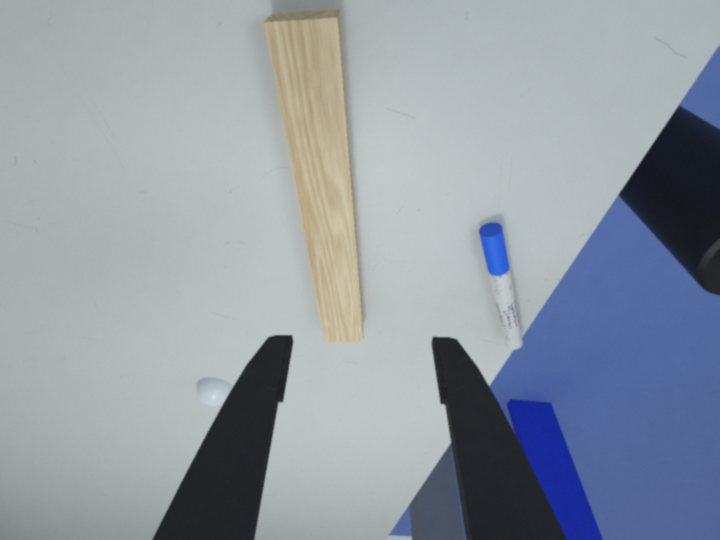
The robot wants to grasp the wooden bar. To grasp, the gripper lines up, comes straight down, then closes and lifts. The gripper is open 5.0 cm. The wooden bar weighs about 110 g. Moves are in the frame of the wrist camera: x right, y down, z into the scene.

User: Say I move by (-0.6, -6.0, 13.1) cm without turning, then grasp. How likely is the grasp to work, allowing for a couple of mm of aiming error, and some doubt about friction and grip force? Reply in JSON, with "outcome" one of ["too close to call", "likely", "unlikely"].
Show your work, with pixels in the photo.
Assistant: Open fingertips: (317, 218) and (388, 219)
Their height above the table: 1.1 cm
Way in: a finger hits the wooden bar at (313, 225).
Answer: {"outcome": "unlikely"}

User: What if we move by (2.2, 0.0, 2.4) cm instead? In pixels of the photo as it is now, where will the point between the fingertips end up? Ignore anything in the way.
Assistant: (414, 328)

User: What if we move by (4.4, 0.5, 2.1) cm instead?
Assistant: (469, 341)

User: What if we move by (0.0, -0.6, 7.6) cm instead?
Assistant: (361, 303)

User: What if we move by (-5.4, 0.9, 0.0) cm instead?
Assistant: (212, 363)
